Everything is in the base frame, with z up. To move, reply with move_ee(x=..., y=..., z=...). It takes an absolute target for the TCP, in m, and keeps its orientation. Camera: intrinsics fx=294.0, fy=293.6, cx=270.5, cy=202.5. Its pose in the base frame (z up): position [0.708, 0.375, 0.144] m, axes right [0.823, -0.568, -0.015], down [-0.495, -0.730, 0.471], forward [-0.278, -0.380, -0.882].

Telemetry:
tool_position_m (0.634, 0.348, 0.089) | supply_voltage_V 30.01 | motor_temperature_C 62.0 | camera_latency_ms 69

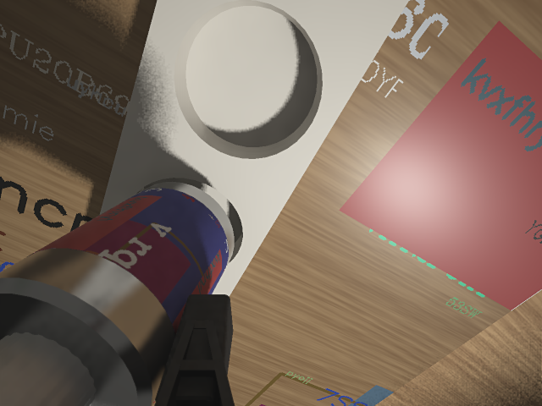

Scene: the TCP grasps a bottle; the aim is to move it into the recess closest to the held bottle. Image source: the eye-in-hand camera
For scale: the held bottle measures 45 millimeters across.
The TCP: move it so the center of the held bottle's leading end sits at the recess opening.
move_ee(x=0.629, y=0.345, z=0.080)
